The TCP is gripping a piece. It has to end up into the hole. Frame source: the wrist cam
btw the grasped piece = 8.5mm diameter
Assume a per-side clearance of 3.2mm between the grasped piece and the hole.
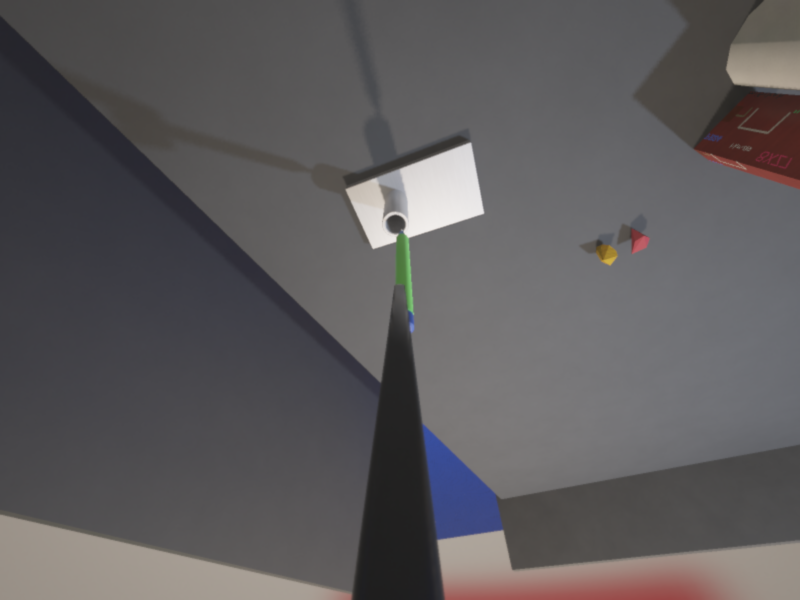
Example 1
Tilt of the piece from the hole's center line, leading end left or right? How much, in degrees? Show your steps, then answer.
Leading end at [401, 229]
50 mm back along its center line: [403, 269]
If it were straight, that would be at [402, 268]
The difference has a component of 1.0 px right
At about 1.74 px/mm, that's 1.0 / 1.74 = 0.6 mm
Its rear end leans asin(0.6 / 50) = 1° that way, so its leading end points left
Final answer: Left, 1°
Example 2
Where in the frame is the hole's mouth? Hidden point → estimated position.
[395, 224]
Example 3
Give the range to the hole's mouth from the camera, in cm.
22.3 cm
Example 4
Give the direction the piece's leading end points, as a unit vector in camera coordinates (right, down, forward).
[-0.01, -0.64, 0.77]
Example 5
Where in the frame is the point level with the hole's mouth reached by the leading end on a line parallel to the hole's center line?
[401, 224]
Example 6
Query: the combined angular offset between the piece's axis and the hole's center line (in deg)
1°
